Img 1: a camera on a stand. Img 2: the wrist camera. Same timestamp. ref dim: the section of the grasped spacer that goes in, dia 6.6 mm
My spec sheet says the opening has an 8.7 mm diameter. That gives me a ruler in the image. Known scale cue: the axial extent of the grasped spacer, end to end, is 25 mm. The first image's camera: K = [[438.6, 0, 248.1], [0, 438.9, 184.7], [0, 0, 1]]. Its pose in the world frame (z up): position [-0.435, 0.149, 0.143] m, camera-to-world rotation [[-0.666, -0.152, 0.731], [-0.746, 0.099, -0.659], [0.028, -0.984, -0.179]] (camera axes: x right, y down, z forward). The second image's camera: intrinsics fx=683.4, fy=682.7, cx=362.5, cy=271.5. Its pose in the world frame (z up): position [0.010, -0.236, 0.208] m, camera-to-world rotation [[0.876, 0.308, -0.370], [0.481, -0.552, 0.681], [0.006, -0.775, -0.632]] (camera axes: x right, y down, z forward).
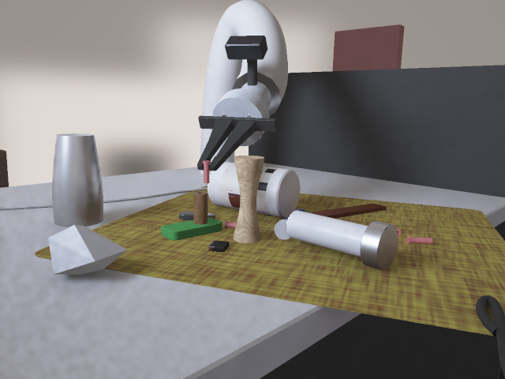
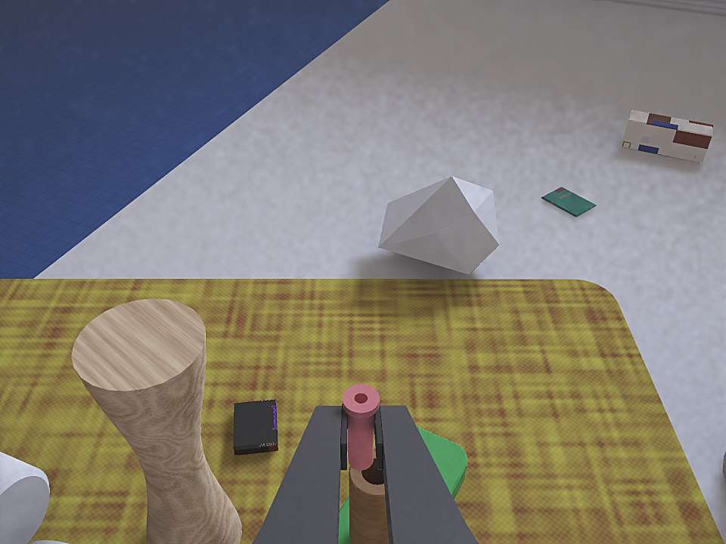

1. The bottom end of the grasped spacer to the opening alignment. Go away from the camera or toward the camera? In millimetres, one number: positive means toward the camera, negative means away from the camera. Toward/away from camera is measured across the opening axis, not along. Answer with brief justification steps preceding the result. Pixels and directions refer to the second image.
The second image: tip at (360, 459), opening at (377, 471)
The first image: tip at (206, 182), opening at (201, 192)
Let g be the gap along the axis, d the offset away from the second image's camera, and s the offset to the right in the second image
s ≈ -4.5 mm
In the second image it looks 2.8 mm out along the axis: 0.57 g + 0.82 d + 0.02 s = 2.8
In the first image it looks 11.3 mm out along the axis: 0.98 g - 0.18 d + 0.09 s = 11.3
Solving: g = 11.2 mm, d = -4.2 mm
So: -4.2
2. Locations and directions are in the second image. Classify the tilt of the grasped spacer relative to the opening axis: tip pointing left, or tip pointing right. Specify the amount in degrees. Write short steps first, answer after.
Tip at (360, 459)
20 mm back along its center line: (360, 410)
If it were straight, that would be at (360, 410)
The difference has a component of 0.0 px right
At about 4.08 px/mm, that's 0.0 / 4.08 = 0.0 mm
Its top leans asin(0.0 / 20) = 0° that way
So: 0°
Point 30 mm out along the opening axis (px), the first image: (201, 166)
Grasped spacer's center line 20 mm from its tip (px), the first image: (206, 165)
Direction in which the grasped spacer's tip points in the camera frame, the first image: [-0.03, 0.98, 0.18]
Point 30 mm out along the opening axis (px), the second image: (379, 400)
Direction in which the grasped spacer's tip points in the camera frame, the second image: [-0.01, 0.78, 0.63]
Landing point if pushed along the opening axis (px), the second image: (360, 484)
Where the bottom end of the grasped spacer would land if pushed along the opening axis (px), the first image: (206, 192)
